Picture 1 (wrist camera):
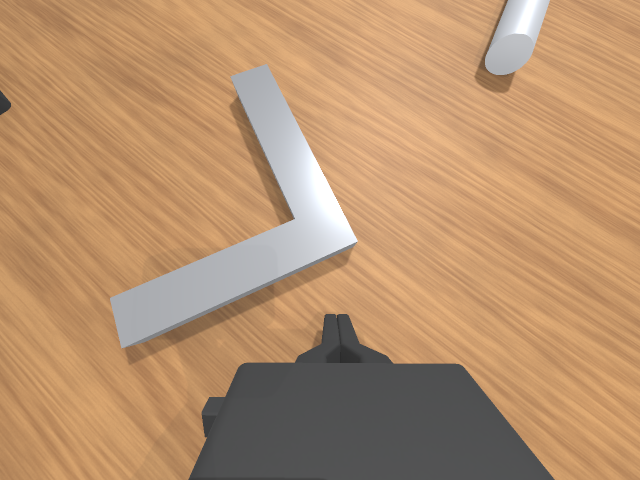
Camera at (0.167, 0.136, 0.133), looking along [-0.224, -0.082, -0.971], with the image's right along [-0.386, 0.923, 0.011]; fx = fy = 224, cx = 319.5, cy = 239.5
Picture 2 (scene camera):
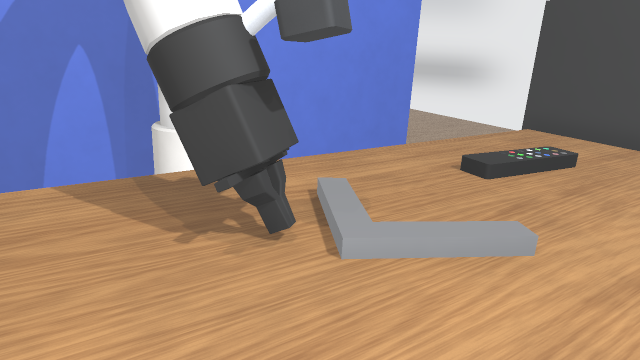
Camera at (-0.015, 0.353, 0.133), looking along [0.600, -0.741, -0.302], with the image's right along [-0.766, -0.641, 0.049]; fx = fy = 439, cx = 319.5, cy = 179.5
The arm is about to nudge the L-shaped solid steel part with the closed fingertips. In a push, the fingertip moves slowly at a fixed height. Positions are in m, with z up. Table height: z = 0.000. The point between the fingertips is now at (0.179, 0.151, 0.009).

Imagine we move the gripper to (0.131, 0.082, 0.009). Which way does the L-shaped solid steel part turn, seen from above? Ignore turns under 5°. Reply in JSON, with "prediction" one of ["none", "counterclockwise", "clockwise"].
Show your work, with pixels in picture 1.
The push goes from (336, 328) to (256, 201).
In picture 1, it goes mostly up.
The center of mass is at (262, 206).
The push's line passes through the center of mass.
Pushing up, through the center of mass, slides it with almost no turn.
Answer: {"prediction": "none"}
